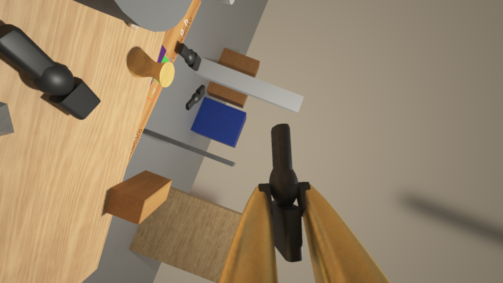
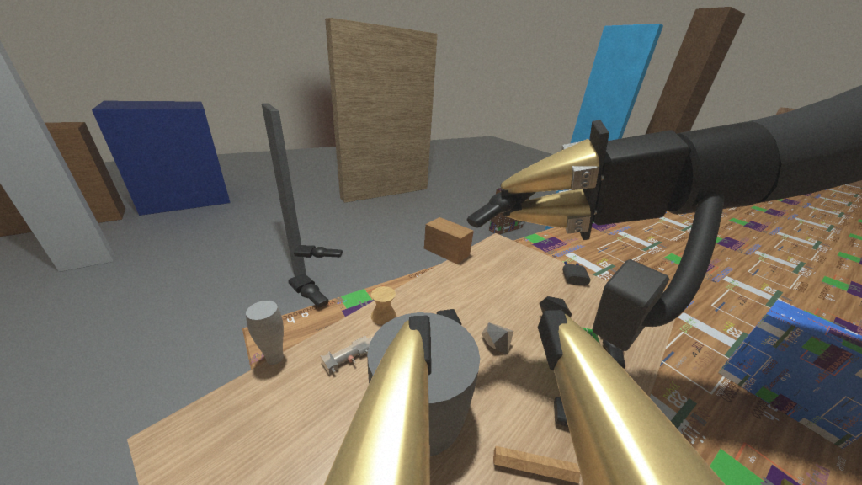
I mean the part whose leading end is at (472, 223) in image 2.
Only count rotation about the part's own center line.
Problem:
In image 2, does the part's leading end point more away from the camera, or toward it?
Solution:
toward

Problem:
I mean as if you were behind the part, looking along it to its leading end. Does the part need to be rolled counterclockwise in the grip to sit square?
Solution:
yes

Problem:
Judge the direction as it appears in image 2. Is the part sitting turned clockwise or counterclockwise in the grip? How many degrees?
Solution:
counterclockwise, 13°

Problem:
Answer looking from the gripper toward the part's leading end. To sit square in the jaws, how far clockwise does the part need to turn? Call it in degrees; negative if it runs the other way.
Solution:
-13

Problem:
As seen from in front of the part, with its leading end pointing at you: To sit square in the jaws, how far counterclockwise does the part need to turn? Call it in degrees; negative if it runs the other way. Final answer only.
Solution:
-13
